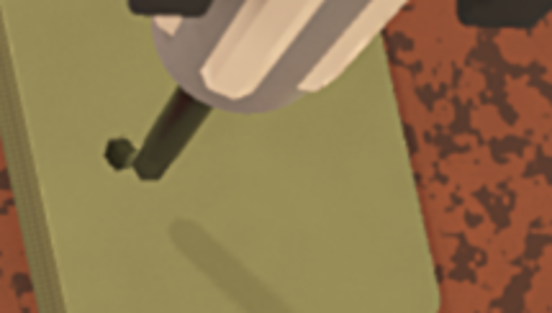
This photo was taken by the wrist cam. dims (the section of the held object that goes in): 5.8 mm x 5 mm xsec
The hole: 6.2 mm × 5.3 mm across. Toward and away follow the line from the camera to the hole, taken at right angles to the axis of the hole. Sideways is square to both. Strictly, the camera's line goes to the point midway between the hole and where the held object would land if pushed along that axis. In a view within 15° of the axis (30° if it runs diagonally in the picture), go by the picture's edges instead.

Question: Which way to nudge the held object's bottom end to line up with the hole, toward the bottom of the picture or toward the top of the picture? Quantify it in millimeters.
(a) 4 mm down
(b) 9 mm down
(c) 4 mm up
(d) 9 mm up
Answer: c
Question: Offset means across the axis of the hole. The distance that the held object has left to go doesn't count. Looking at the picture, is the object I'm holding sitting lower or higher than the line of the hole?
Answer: lower
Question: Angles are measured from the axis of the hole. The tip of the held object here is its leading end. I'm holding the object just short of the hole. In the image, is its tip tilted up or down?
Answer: Down
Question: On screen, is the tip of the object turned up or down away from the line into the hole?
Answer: down
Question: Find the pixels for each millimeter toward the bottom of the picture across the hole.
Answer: 6.1
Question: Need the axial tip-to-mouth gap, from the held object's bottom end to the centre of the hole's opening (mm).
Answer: 12 mm
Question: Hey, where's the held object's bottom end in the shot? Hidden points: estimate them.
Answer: [149, 165]
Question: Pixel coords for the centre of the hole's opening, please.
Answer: [121, 153]
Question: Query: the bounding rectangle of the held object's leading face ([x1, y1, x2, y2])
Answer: [131, 150, 166, 181]
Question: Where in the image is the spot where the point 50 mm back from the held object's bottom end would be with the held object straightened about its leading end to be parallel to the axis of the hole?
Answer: [309, 102]
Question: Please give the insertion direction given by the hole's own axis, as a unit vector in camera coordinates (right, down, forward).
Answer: [-0.23, 0.09, 0.97]
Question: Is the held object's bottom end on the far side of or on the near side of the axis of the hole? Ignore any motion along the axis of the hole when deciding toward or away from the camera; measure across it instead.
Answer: Near side
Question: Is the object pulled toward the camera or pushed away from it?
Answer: pulled
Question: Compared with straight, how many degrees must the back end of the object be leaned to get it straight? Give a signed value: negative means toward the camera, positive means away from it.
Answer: +8°
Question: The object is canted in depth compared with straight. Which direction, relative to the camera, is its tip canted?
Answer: Away from the camera
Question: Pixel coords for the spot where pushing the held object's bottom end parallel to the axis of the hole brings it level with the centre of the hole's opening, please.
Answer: [119, 177]
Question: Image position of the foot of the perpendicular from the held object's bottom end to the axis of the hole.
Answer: [151, 140]
